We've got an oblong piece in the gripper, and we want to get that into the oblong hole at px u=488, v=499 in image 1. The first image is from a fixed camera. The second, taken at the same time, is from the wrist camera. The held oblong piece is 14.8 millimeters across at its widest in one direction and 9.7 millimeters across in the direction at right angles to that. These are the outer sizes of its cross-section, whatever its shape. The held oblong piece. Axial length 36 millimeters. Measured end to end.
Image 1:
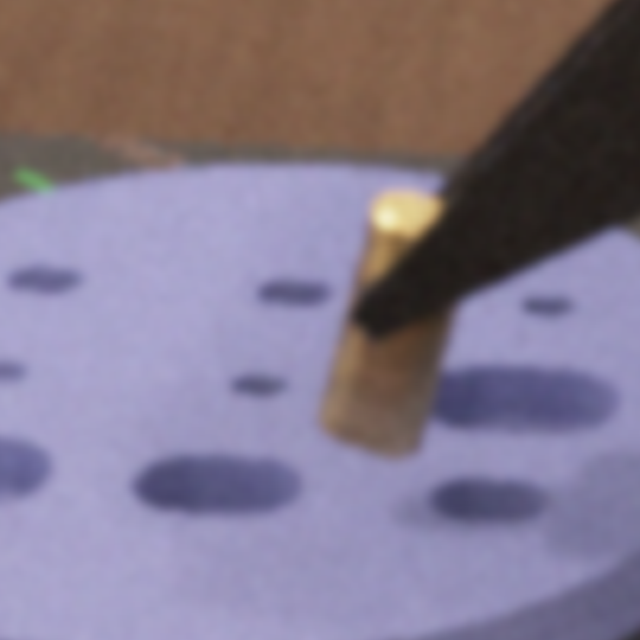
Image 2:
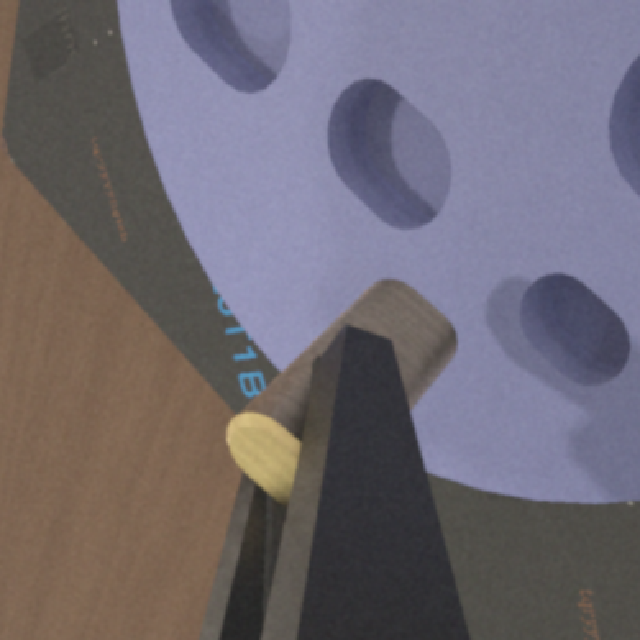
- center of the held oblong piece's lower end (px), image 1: (366, 437)
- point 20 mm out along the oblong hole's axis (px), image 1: (484, 369)
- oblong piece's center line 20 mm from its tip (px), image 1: (400, 313)
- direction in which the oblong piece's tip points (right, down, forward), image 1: [-0.27, 0.80, 0.54]
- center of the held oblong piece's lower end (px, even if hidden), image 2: (412, 321)
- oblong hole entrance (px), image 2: (572, 330)
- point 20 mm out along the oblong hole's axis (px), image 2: (490, 374)
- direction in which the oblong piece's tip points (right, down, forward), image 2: [0.51, -0.58, 0.64]
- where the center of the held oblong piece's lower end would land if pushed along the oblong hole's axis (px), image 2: (466, 298)
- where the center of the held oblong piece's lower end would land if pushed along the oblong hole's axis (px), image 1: (370, 521)
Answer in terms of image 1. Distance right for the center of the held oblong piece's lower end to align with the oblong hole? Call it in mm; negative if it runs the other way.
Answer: 16.0
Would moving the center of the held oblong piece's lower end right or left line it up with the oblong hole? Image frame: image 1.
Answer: right
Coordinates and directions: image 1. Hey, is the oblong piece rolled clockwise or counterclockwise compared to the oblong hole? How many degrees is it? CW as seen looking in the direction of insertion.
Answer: 7.0° clockwise
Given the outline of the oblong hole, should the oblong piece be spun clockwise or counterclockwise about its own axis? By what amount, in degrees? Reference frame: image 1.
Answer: 7.0° counterclockwise
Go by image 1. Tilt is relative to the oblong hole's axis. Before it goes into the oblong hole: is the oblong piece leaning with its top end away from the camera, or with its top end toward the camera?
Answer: toward
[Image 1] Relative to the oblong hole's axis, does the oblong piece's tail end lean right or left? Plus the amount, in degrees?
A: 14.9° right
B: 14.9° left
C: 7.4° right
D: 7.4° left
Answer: A
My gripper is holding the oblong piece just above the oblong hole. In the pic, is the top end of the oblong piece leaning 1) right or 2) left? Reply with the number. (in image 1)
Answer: 1
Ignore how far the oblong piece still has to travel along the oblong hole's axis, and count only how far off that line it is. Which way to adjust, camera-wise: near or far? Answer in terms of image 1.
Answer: Far.
